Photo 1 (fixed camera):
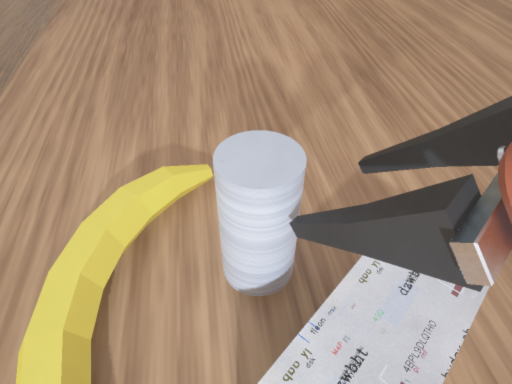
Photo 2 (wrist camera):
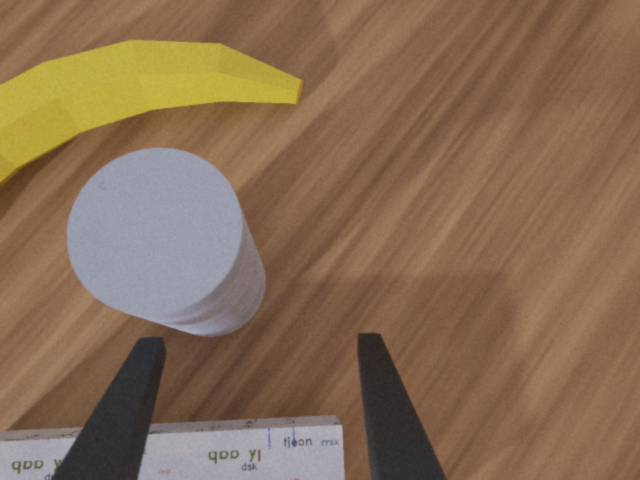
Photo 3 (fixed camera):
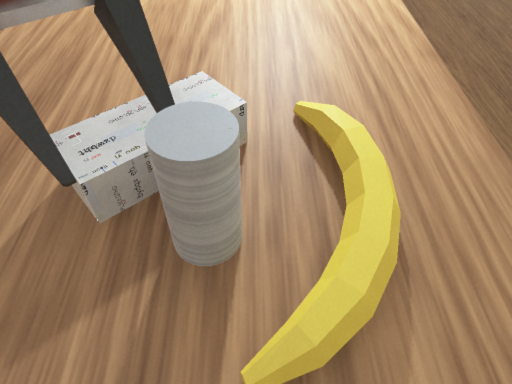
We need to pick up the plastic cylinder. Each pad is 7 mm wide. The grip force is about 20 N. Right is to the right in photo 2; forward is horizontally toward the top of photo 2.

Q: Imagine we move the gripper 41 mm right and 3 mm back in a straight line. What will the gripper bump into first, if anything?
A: Nothing
